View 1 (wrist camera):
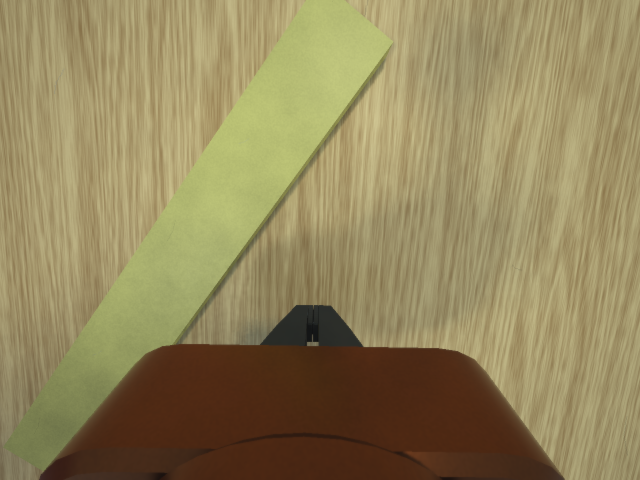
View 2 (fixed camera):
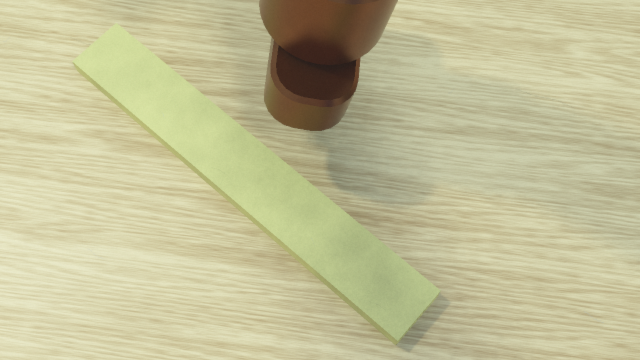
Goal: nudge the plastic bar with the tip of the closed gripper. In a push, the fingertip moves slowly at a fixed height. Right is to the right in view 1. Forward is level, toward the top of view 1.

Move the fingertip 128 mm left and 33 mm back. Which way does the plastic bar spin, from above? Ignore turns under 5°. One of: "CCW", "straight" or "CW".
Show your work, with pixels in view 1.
The push goes from (313, 313) to (49, 377).
In view 1, it goes mostly left.
The center of mass is at (184, 262).
The push's line passes below the center of mass.
Pushing left, below the center of mass, turns it clockwise.
Answer: CW
